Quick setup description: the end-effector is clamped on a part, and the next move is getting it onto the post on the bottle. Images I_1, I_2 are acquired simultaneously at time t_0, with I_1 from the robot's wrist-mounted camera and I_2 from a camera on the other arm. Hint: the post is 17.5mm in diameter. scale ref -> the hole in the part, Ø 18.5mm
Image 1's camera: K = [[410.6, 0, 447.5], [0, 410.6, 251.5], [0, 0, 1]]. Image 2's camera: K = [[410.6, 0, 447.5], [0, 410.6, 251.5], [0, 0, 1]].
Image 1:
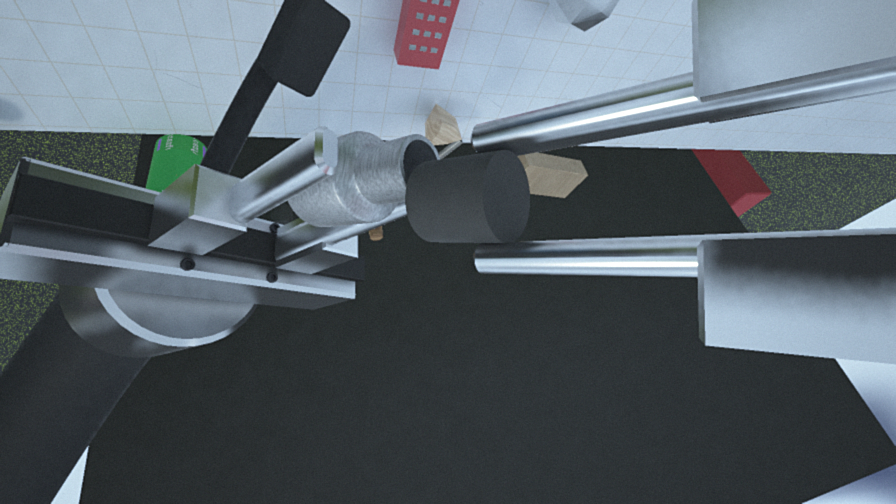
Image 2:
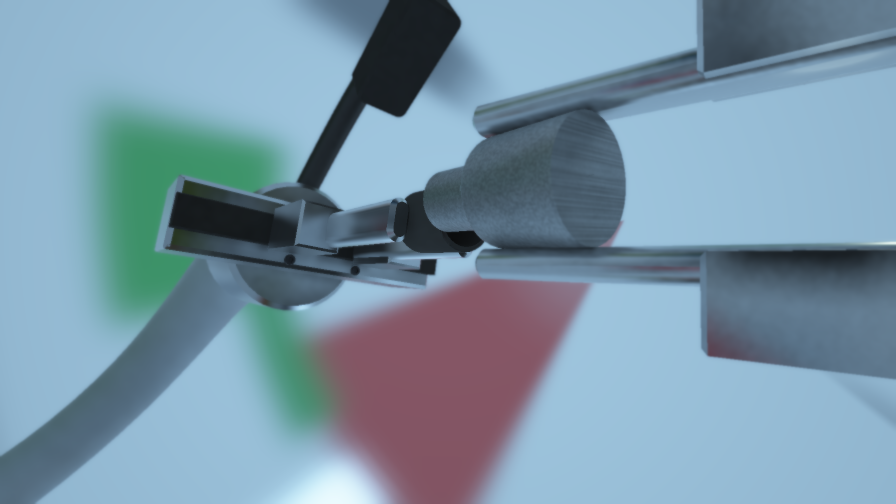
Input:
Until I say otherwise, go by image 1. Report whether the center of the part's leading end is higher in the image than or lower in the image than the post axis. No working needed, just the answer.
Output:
Lower

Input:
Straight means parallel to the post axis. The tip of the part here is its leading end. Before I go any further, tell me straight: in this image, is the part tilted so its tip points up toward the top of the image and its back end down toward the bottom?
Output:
Yes

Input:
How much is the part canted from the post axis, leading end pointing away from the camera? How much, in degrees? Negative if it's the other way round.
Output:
1
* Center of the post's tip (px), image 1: (422, 166)
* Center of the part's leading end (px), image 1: (432, 202)
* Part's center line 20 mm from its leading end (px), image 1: (495, 197)
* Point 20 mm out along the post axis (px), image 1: (483, 154)
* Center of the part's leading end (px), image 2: (466, 216)
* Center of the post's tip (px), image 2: (446, 201)
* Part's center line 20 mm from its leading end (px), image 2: (429, 221)
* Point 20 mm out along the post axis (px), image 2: (408, 207)
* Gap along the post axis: 2 mm
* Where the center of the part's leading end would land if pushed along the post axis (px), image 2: (470, 216)
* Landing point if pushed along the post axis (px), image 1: (427, 202)
